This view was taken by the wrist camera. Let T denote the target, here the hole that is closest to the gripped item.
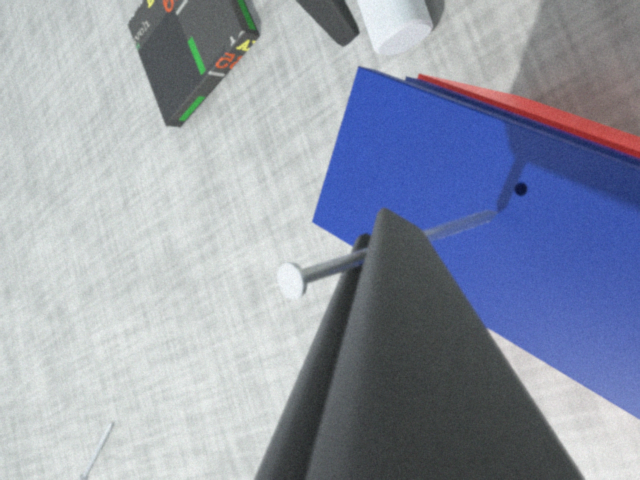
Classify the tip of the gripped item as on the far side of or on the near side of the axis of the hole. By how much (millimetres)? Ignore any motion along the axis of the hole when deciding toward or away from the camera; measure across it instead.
5.3 mm to the far side

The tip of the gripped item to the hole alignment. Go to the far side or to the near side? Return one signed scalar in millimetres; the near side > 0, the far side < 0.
5.3

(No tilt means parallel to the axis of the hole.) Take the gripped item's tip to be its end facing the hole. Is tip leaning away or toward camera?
toward

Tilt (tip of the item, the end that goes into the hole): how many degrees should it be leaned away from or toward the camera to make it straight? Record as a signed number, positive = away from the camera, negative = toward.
3°

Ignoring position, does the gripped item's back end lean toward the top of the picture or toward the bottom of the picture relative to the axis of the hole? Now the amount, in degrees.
9° down
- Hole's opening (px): (520, 189)
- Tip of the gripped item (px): (497, 212)
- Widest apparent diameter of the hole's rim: 14 px
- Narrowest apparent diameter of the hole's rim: 13 px
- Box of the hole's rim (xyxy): [514, 182, 527, 196]
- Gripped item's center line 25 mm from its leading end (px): (427, 235)
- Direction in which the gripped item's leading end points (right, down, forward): [0.71, -0.20, 0.68]

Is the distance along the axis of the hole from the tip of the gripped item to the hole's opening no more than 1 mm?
Yes
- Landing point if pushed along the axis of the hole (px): (498, 212)
